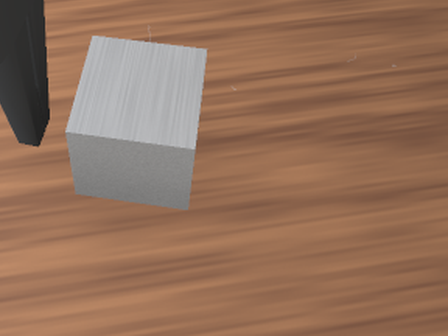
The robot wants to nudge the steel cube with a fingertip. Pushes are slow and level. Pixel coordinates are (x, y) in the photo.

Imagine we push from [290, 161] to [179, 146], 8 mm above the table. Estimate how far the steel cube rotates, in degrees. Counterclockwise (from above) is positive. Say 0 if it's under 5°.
0
